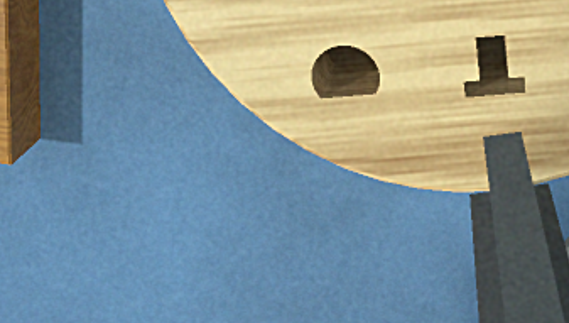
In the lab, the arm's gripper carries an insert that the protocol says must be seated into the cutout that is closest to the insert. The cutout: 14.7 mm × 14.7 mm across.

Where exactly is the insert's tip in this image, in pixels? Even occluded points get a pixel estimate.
x=506, y=170
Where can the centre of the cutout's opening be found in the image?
x=493, y=66
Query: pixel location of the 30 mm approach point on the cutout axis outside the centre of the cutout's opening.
x=496, y=108
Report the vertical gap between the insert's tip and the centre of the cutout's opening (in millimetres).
62.3
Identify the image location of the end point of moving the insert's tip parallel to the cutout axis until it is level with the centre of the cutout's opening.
x=497, y=67
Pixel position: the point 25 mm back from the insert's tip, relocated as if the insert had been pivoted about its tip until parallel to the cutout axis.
x=512, y=233
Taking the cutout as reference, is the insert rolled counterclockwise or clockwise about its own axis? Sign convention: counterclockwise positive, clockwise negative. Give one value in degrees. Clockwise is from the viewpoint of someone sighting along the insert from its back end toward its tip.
2
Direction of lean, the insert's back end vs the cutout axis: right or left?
Right
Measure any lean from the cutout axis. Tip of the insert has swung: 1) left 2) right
1
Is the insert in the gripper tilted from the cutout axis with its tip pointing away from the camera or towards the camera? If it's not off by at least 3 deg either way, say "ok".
ok
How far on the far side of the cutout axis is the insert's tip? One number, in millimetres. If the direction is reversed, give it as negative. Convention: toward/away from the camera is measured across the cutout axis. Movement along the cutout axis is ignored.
0.4
